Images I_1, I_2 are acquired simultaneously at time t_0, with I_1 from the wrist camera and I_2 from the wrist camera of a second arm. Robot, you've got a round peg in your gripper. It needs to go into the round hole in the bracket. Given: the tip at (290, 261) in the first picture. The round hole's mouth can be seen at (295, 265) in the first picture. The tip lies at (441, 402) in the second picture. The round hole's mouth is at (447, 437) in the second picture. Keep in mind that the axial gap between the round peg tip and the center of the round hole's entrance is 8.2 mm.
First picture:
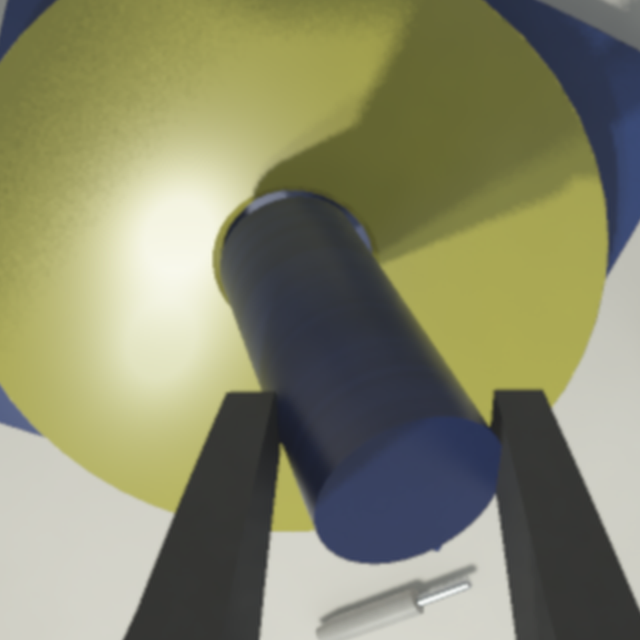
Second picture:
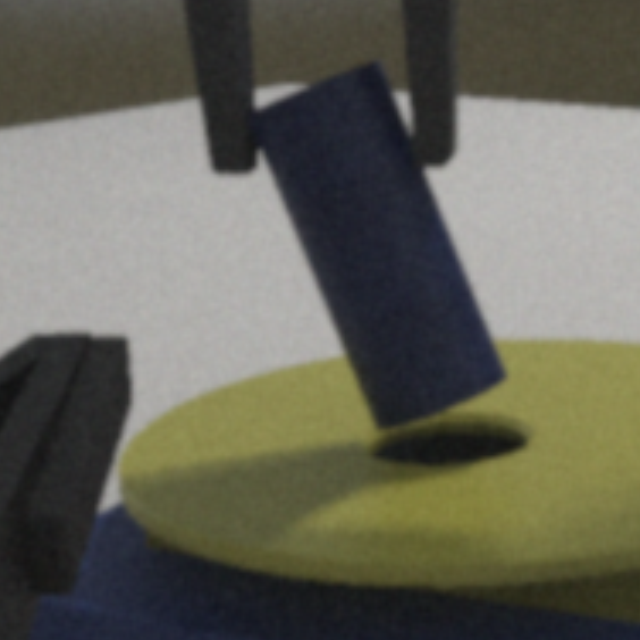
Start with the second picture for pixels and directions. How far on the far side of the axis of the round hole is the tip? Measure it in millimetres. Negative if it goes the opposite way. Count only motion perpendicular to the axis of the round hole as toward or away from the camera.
-4.7
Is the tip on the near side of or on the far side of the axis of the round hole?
Near side
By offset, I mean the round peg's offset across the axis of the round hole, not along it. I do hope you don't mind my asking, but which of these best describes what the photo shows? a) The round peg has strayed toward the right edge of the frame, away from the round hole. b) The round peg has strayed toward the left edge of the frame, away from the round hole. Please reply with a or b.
b
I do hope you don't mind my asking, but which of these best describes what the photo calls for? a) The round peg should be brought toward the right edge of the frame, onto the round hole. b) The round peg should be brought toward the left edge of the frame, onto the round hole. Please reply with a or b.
a
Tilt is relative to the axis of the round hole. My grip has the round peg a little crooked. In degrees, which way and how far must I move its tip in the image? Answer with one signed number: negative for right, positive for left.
19°
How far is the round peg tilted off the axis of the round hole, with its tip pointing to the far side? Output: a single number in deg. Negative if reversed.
-8
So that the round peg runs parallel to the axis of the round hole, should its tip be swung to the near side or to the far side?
Far side
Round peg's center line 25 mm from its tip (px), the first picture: (329, 337)
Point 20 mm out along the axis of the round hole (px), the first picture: (284, 315)
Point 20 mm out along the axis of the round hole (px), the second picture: (441, 332)
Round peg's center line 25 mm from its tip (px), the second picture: (389, 273)
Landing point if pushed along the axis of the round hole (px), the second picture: (444, 445)
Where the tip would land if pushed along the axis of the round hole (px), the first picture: (294, 242)
